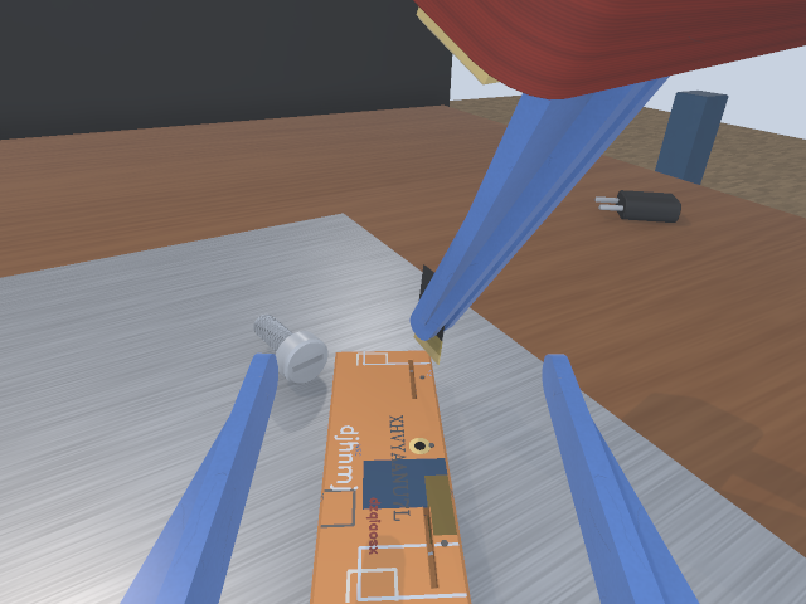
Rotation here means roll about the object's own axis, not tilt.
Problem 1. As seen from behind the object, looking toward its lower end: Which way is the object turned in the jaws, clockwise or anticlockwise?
clockwise
